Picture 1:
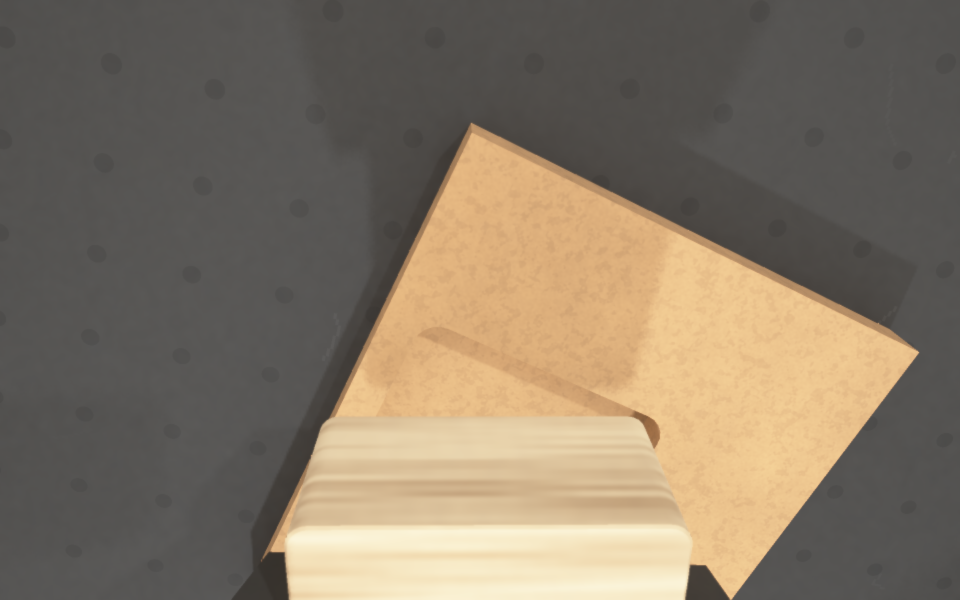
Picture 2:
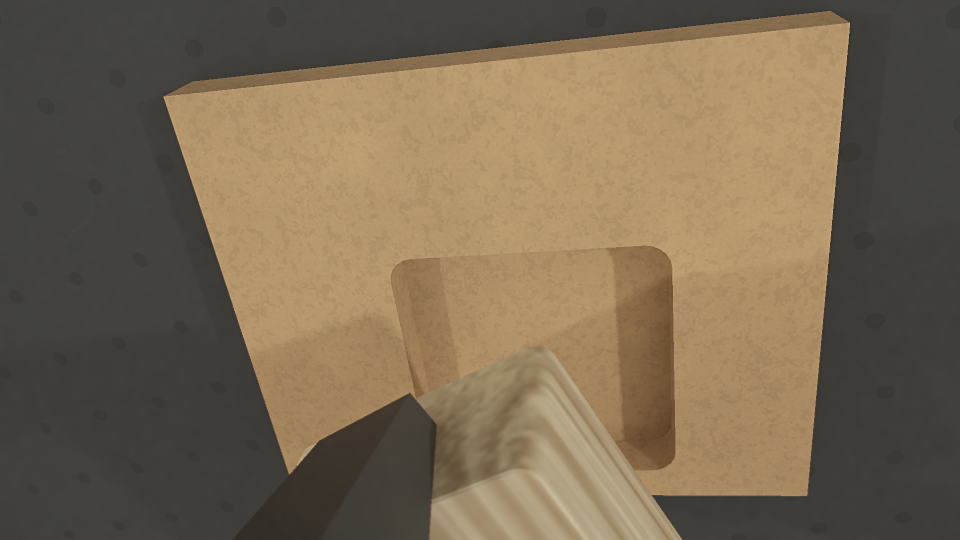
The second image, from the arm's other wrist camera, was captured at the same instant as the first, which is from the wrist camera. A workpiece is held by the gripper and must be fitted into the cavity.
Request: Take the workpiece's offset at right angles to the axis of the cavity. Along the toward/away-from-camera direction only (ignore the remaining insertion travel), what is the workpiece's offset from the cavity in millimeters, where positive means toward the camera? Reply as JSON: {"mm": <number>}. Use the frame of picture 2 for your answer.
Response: {"mm": -8}
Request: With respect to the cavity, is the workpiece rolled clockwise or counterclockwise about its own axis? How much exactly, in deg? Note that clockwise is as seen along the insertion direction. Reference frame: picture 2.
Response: counterclockwise, 25°
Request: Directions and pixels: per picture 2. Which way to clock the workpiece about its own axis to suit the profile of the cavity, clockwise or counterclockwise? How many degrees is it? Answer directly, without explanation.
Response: clockwise, 25°
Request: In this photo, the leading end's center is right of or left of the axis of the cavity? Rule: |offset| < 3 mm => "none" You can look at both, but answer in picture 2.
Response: left
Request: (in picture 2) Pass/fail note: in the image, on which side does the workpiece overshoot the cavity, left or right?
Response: Left
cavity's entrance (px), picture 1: [489, 480]
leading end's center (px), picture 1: [481, 548]
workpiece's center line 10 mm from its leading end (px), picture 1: [483, 587]
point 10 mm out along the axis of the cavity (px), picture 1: [491, 507]
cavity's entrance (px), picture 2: [537, 370]
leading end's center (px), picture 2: [493, 503]
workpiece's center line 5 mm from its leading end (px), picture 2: [490, 523]
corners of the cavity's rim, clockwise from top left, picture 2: [386, 260], [672, 243], [675, 470], [431, 470]
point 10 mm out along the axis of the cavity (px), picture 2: [534, 398]
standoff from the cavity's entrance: 34 mm
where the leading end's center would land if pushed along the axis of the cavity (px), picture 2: [512, 393]
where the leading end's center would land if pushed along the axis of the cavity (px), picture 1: [477, 447]
